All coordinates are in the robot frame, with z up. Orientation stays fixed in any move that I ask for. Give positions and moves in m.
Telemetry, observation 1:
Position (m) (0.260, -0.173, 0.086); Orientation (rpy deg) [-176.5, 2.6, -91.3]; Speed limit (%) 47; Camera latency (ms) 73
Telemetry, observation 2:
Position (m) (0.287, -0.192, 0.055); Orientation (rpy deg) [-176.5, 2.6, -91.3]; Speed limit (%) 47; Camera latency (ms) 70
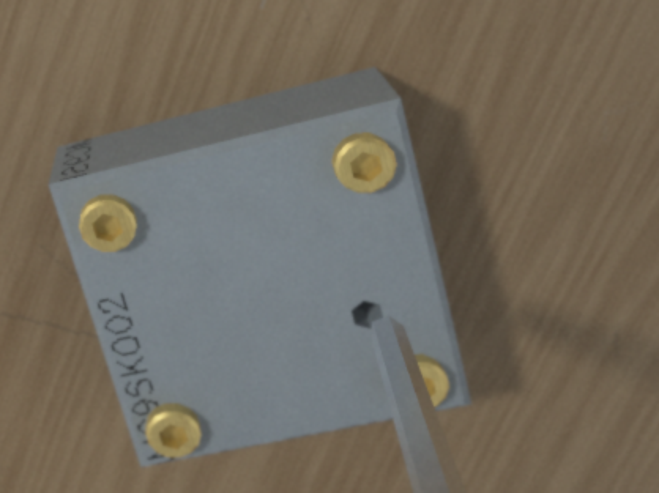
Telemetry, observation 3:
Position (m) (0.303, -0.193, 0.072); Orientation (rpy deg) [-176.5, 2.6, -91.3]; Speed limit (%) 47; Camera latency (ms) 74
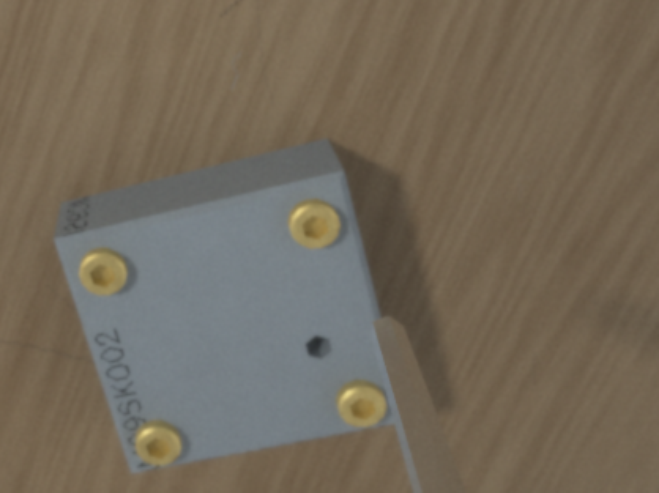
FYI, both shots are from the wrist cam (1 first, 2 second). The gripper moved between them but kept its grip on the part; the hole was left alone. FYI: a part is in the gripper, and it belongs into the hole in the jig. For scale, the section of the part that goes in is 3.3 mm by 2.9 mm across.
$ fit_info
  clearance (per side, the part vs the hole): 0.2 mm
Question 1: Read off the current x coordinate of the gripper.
0.303

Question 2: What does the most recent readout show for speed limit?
47%

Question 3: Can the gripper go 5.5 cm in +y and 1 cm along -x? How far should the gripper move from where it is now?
(-0.010, 0.055, 0.000)

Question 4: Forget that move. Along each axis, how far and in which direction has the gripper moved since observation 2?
(0.016, -0.001, 0.017)
